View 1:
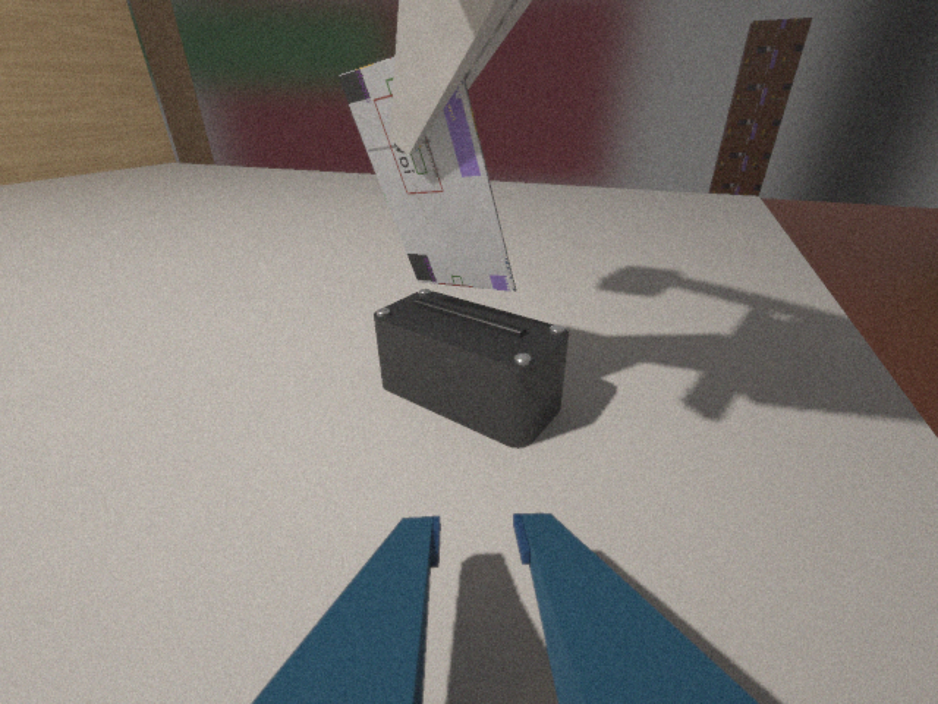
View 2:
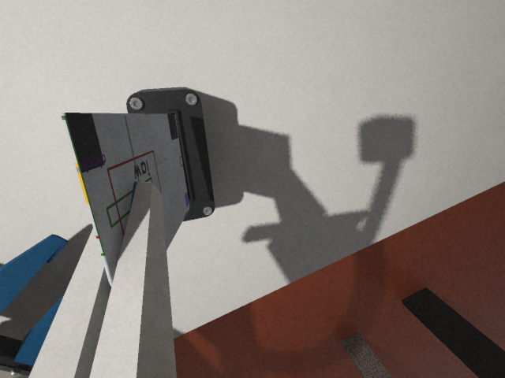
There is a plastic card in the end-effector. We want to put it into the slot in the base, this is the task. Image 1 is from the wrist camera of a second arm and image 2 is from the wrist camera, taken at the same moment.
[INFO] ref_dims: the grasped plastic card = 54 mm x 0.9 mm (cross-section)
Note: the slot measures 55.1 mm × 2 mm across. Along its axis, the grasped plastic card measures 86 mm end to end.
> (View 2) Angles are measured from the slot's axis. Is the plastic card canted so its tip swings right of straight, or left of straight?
Right
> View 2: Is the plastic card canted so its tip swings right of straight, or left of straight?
Right
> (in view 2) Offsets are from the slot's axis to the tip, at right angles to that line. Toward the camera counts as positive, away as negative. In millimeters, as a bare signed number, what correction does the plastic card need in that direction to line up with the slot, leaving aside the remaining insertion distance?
-2
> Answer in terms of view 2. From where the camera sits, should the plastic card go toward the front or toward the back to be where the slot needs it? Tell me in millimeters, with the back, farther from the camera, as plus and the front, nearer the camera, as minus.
+2 mm
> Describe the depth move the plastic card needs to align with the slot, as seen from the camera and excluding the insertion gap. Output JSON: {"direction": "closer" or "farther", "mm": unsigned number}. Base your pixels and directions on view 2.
{"direction": "farther", "mm": 2}
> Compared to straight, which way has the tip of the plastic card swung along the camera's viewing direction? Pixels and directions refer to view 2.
Away from the camera
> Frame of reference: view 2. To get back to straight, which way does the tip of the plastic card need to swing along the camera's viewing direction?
Toward the camera
